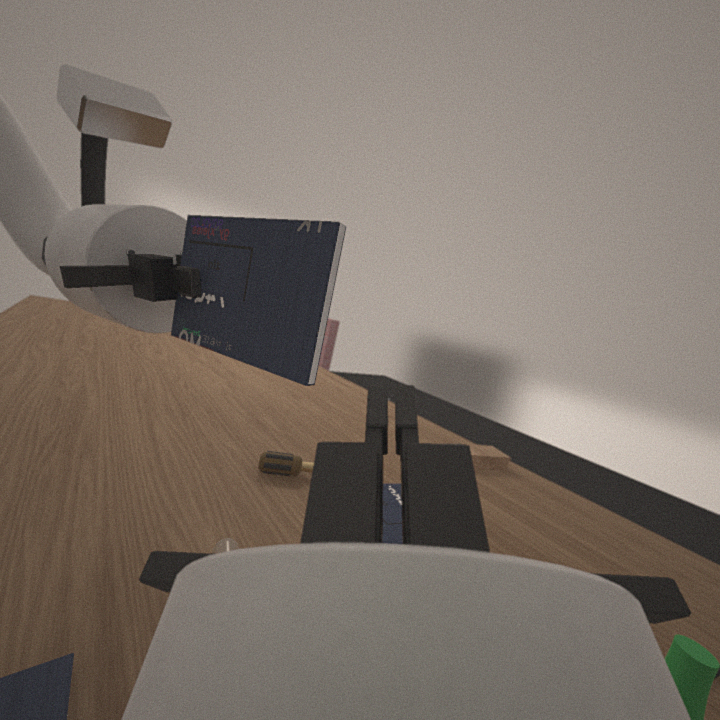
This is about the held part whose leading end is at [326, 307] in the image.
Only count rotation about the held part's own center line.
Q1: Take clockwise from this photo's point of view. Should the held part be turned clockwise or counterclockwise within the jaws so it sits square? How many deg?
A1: counterclockwise, 15°
